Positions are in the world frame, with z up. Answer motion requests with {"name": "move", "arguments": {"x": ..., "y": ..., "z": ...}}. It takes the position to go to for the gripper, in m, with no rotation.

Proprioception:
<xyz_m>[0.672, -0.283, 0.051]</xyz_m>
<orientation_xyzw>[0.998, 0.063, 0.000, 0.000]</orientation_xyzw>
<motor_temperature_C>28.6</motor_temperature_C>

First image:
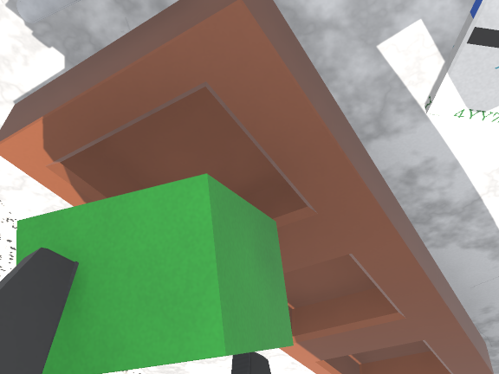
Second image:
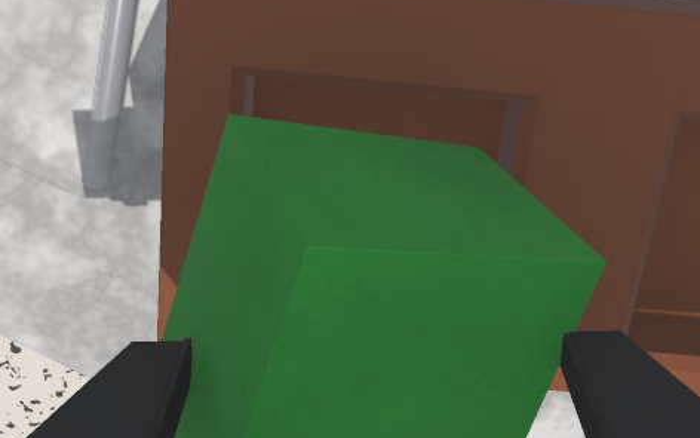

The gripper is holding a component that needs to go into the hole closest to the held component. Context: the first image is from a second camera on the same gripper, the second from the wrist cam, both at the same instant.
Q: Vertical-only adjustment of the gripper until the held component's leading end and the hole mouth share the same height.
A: {"name": "move", "arguments": {"x": 0.672, "y": -0.283, "z": 0.036}}
